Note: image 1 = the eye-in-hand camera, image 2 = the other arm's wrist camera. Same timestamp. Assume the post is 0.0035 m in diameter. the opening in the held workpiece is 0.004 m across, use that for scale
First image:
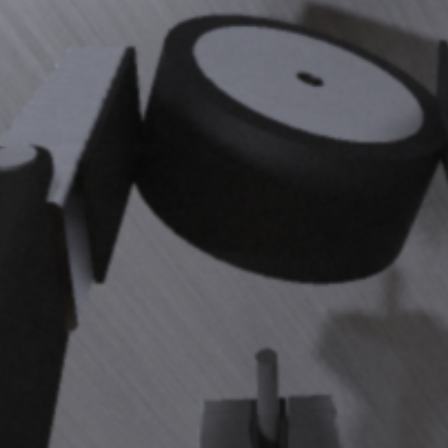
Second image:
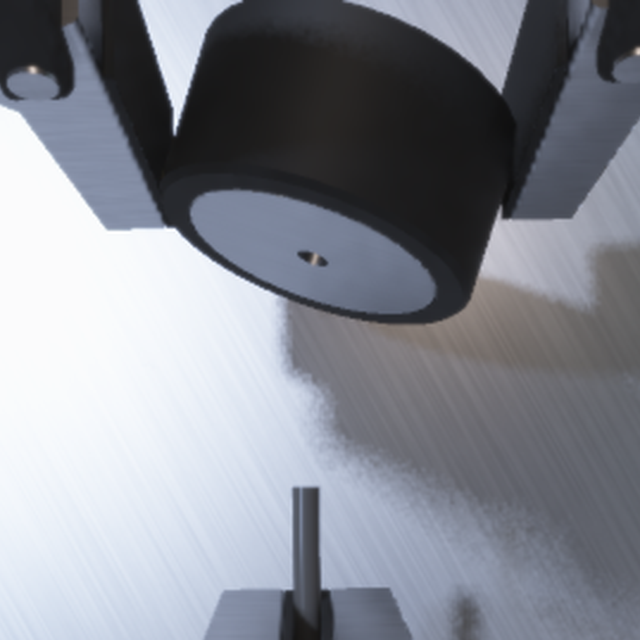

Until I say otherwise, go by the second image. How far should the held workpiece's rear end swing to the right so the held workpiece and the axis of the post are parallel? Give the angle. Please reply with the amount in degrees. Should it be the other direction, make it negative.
-18
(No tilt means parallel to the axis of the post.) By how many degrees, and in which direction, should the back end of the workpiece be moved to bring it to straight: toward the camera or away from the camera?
4°, toward the camera
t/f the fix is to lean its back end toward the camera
true
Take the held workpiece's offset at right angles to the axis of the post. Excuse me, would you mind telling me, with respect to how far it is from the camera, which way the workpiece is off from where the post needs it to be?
Too far from the camera
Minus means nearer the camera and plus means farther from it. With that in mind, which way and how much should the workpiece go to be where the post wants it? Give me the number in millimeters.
-2.7 mm
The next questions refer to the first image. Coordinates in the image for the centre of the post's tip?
(266, 356)
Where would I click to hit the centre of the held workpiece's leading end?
(269, 197)
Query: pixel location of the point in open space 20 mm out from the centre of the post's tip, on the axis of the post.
(262, 254)
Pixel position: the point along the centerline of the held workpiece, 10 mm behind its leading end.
(289, 137)
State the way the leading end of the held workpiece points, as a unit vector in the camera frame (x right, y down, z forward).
[-0.30, 0.87, 0.40]
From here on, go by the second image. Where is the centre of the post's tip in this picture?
(305, 487)
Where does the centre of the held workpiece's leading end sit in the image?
(312, 258)
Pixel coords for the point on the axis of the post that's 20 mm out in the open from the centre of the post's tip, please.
(303, 320)
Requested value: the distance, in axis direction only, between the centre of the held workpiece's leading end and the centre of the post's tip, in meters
0.0281
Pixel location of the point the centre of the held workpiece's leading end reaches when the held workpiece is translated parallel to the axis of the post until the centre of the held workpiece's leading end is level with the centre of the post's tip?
(315, 488)
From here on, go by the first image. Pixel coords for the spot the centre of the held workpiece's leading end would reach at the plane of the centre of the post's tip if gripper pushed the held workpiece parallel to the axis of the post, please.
(273, 343)
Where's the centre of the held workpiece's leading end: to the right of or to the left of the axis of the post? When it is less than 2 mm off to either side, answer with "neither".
neither
